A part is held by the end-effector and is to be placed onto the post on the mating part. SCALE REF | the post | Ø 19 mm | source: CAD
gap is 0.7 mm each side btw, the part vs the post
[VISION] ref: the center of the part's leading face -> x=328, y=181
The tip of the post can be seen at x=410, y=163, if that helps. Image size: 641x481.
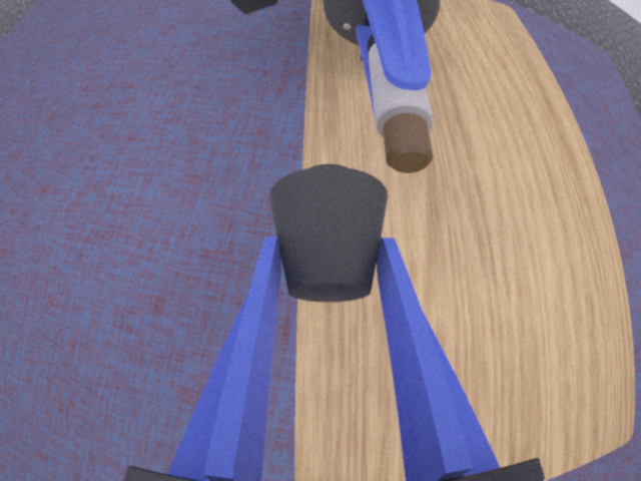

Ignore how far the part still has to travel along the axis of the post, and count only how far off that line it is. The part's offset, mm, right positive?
-33.3 mm

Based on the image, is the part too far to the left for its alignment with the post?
Yes

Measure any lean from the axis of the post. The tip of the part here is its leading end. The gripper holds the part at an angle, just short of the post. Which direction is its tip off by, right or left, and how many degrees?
Left, 1.7 degrees

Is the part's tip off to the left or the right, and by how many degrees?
The left, 1.7°

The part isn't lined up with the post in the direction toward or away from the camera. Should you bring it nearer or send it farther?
Nearer

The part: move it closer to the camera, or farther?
Closer

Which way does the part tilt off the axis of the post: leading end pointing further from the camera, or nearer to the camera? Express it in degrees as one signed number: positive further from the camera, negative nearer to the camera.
0.9

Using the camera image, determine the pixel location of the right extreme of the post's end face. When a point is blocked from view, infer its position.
x=428, y=162

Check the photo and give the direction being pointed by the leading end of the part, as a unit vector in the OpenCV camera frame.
[0.00, -0.93, 0.38]

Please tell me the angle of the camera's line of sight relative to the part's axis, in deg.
57.6°

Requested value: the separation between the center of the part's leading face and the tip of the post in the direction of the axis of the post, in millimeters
1.7 mm

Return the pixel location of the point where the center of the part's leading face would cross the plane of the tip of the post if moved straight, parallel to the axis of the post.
x=328, y=178

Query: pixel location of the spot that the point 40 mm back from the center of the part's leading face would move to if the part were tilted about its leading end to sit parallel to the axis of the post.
x=326, y=275

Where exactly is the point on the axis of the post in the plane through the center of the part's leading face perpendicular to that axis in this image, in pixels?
x=410, y=166

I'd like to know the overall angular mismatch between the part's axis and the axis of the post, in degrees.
1.9°

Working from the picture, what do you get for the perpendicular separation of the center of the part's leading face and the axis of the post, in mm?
34.5 mm
